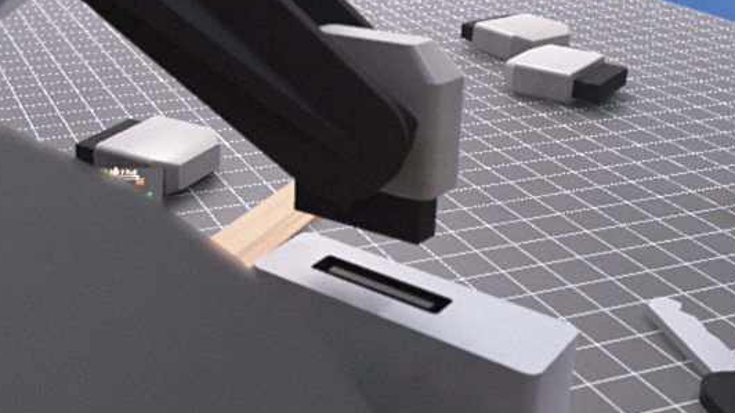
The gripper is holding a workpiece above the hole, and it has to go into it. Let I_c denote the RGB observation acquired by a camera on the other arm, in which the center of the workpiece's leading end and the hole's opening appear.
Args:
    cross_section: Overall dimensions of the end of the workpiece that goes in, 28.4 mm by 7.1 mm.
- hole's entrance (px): [379, 283]
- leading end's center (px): [361, 222]
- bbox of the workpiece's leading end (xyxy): [291, 200, 436, 246]
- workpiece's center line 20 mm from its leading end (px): [366, 123]
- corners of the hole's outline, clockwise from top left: [308, 267], [329, 254], [455, 300], [436, 315]
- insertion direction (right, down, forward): [0.01, 0.94, 0.33]
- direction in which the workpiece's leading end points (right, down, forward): [0.00, 0.97, 0.25]
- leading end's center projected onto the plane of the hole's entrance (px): [358, 279]
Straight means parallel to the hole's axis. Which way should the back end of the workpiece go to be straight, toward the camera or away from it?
Toward the camera, by 5°.
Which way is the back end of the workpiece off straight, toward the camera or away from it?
Away from the camera, by 5°.
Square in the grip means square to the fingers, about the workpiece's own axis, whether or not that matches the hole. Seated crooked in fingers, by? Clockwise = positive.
+30°
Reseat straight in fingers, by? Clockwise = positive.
-30°
